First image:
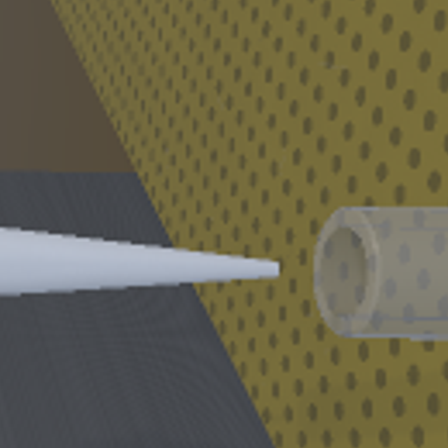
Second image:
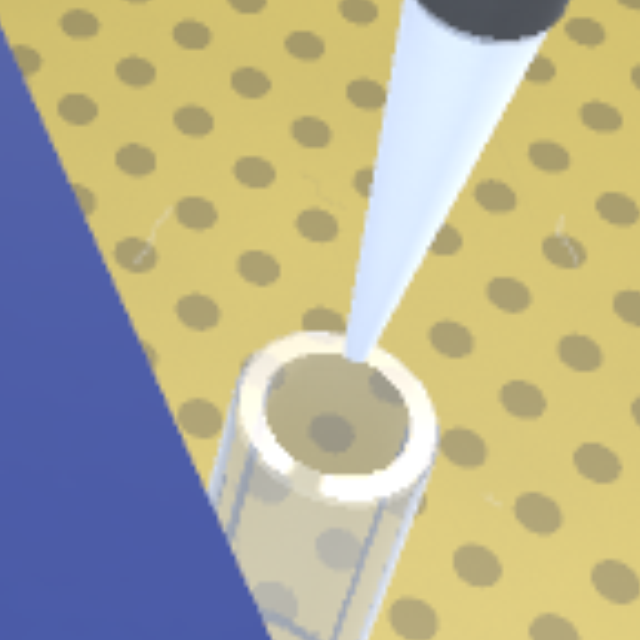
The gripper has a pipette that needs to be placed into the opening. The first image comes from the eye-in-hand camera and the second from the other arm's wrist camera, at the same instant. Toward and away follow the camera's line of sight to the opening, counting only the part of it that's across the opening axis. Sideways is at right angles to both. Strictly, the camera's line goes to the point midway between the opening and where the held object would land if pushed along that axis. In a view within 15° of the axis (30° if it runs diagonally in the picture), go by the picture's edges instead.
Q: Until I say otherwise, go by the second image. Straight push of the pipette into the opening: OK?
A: Yes. It's lined up and straight, so guide it straight in.
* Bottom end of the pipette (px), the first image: (276, 269)
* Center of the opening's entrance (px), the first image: (342, 271)
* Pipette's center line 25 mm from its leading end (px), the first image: (67, 263)
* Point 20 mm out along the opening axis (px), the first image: (174, 268)
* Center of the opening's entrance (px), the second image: (336, 413)
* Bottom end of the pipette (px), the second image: (356, 352)
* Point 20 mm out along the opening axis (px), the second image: (387, 253)
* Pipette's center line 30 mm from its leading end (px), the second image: (449, 85)
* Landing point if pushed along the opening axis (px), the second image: (337, 412)
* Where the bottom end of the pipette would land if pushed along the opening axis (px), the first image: (342, 270)
